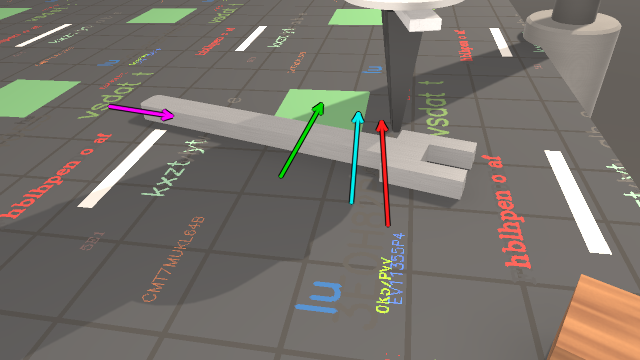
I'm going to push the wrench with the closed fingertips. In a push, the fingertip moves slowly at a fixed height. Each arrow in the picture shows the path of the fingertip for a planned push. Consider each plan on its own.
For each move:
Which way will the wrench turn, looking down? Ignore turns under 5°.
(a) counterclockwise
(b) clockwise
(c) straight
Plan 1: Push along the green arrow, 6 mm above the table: a
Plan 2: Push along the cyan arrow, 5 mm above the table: a
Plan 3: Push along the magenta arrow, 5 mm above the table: c
